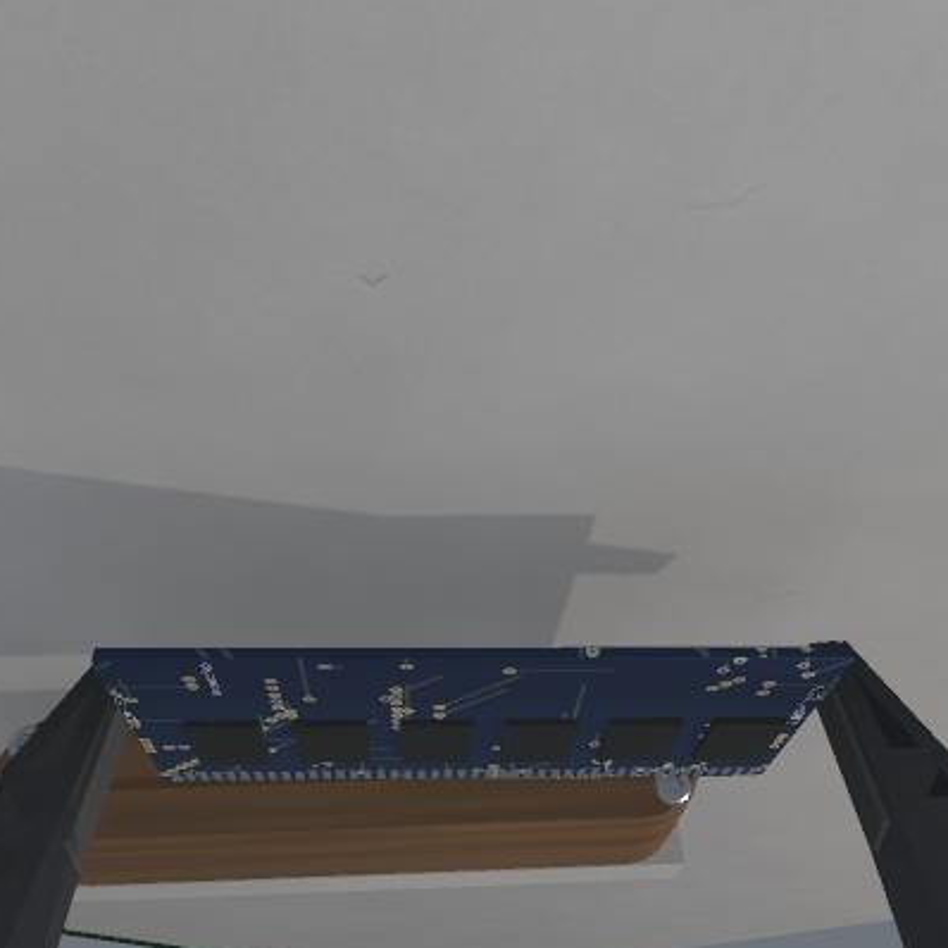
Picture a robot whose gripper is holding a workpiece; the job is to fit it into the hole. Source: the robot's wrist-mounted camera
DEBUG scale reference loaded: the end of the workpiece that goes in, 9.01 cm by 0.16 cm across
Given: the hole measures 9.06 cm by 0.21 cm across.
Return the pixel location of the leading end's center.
x=467, y=773

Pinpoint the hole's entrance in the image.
x=347, y=775

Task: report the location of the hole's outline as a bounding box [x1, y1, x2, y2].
[81, 758, 609, 791]

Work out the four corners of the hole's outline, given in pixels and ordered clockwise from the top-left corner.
x=84, y=778, x=607, y=758, x=609, y=772, x=81, y=791

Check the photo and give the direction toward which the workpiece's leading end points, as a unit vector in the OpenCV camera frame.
[-0.05, 0.67, 0.74]

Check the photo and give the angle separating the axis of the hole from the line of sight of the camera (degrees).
18°

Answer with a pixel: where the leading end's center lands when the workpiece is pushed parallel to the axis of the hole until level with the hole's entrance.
x=468, y=799

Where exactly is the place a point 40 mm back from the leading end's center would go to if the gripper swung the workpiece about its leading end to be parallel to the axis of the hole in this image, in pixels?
x=463, y=669

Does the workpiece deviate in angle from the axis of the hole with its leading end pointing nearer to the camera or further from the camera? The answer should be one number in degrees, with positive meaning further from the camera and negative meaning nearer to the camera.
-1

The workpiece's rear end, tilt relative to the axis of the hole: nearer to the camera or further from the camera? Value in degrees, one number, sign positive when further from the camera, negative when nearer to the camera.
1

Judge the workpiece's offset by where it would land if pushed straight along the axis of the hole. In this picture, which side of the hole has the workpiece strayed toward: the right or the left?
It has strayed toward the right.

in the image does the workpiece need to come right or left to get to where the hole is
left

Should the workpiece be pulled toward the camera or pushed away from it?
pushed

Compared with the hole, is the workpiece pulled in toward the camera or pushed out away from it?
Pulled in

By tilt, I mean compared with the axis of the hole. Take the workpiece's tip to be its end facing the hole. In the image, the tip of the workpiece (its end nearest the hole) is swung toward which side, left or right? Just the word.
left

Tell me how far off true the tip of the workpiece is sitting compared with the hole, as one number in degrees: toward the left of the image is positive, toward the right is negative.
3°

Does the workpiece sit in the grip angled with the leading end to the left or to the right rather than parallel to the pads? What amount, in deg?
left, 3°
